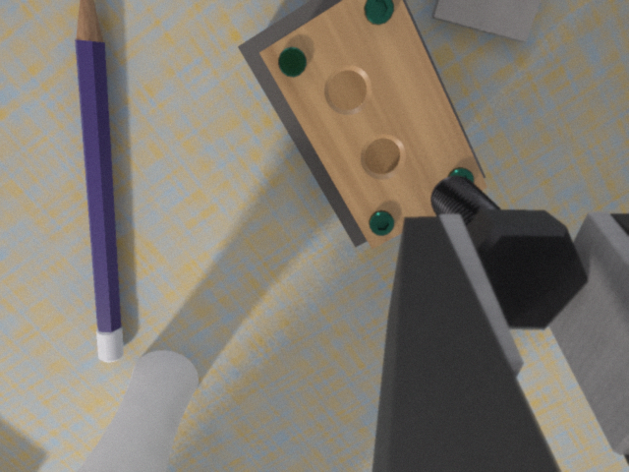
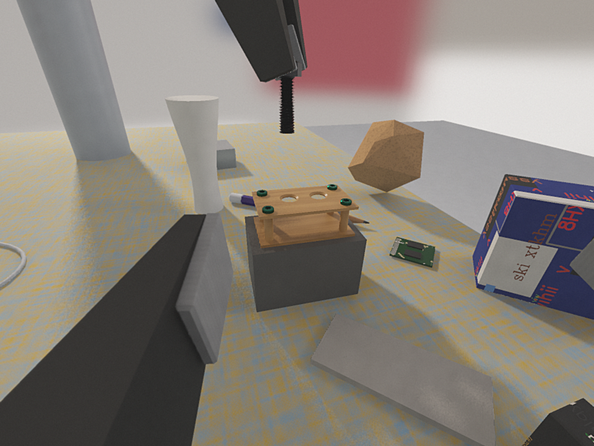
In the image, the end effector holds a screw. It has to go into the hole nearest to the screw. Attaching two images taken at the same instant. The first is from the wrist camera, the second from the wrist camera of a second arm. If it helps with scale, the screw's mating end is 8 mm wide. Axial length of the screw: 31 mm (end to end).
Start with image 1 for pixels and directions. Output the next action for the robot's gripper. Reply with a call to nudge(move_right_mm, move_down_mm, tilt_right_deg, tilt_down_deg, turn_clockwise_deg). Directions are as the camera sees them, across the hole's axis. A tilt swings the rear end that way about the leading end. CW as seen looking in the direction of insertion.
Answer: nudge(-5.3, 0.3, 4, -1, 0)
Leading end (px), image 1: (453, 197)
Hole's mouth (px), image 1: (383, 157)
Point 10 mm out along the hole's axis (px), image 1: (390, 165)
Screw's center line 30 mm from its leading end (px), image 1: (518, 277)
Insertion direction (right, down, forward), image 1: [-0.03, -0.34, 0.94]
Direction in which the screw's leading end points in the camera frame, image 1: [0.04, -0.36, 0.93]
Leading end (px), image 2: (286, 132)
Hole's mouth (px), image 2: (289, 197)
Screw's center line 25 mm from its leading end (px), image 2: (286, 77)
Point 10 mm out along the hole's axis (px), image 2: (289, 181)
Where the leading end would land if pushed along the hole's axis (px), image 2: (286, 201)
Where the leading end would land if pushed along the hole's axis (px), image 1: (404, 155)
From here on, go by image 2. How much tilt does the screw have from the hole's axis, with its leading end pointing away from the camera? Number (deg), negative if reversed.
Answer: -4
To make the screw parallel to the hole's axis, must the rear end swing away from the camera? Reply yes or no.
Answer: No
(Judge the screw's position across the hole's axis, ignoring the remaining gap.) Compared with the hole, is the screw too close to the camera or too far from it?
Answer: Too close
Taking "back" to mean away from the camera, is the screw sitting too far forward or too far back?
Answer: too far forward
